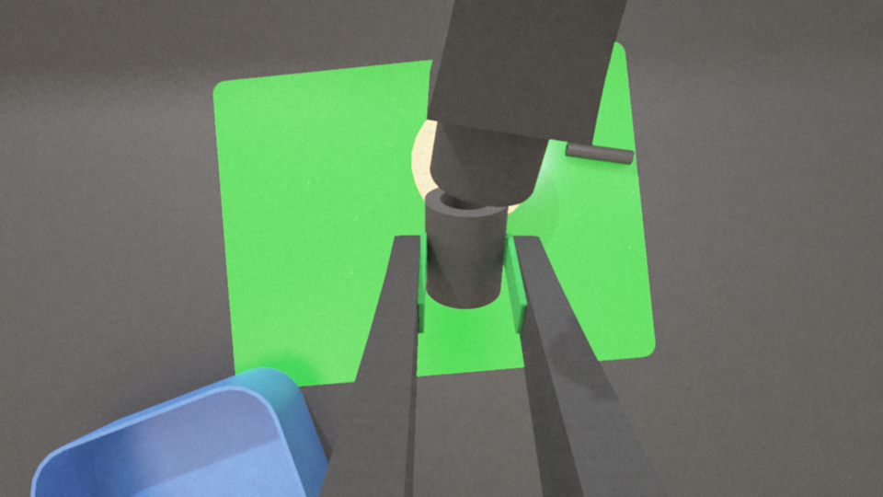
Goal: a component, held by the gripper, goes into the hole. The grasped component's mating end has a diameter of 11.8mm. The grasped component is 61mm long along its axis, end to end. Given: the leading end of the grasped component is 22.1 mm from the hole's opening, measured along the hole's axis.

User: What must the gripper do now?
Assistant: Tilt the component's tail end 9.1° left and 4.0° away from the camera, pivoting on its tip. Move the component 2 mm left and 47 mm away from the camera. Then push it straight in.
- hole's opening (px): [466, 198]
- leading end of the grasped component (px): [480, 181]
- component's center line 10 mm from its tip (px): [501, 90]
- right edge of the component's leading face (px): [529, 190]
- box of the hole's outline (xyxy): [440, 189, 493, 209]
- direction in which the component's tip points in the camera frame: [-0.16, 0.82, 0.55]
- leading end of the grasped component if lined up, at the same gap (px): [470, 97]
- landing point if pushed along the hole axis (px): [472, 336]
